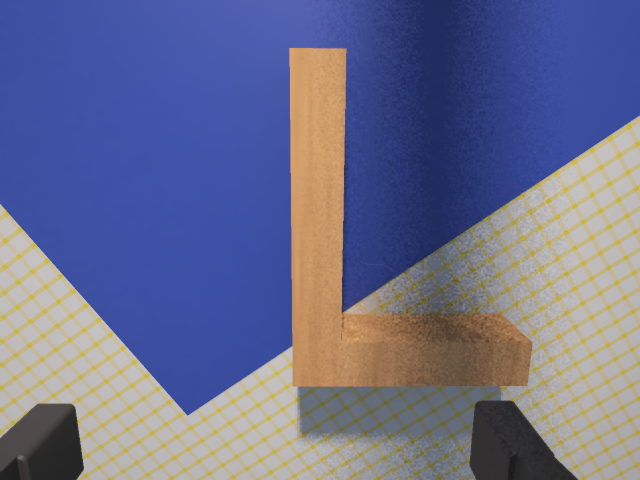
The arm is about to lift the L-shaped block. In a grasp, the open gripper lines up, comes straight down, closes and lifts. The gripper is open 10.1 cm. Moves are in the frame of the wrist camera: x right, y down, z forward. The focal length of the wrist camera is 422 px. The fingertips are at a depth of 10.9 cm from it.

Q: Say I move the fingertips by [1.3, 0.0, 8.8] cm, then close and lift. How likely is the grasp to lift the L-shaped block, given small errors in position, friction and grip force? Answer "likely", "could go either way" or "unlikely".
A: unlikely

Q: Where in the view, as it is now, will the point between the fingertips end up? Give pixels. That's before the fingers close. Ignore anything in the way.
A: [324, 349]

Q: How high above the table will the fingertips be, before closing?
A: 1.5 cm
